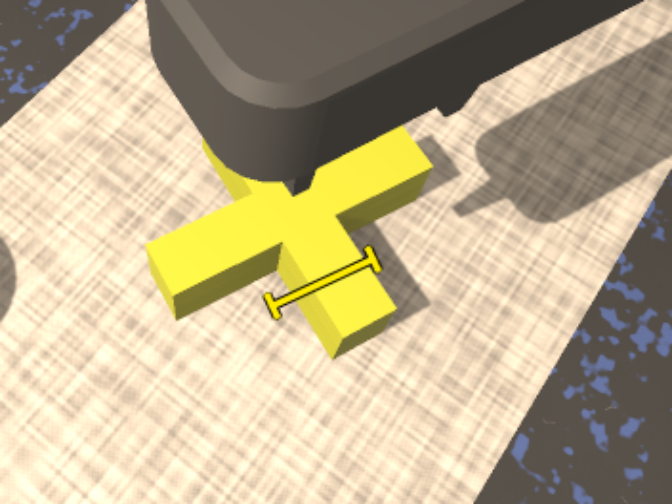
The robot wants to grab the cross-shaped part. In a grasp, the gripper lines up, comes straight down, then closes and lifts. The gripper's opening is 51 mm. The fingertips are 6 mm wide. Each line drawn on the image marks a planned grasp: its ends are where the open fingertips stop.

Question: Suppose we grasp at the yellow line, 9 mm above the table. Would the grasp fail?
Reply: No
